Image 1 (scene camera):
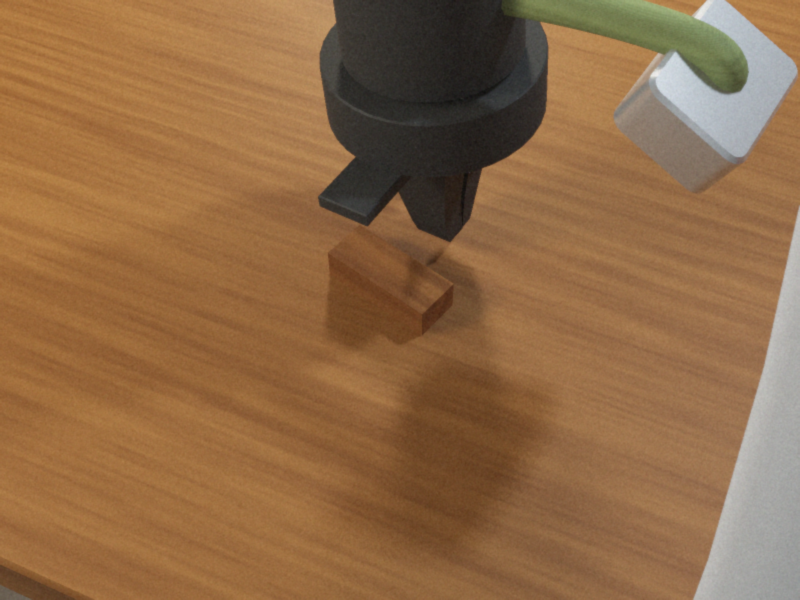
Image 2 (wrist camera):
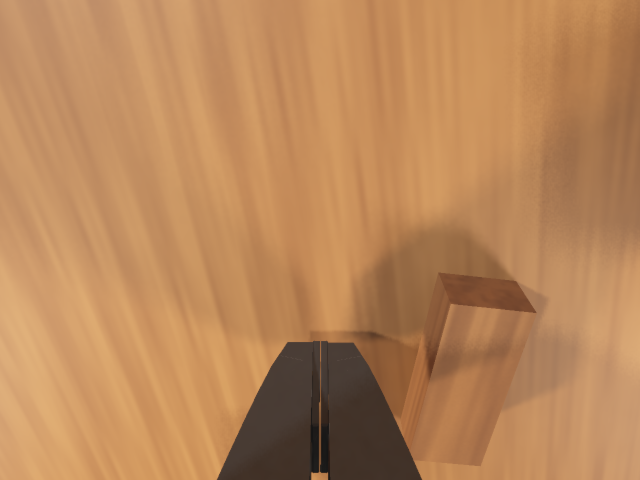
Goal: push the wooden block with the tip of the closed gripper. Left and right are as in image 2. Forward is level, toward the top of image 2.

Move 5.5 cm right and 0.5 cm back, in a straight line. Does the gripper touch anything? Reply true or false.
true

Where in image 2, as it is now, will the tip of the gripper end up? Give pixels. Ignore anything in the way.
[530, 379]

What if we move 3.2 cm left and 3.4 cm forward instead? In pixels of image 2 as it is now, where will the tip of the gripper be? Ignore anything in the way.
[180, 246]
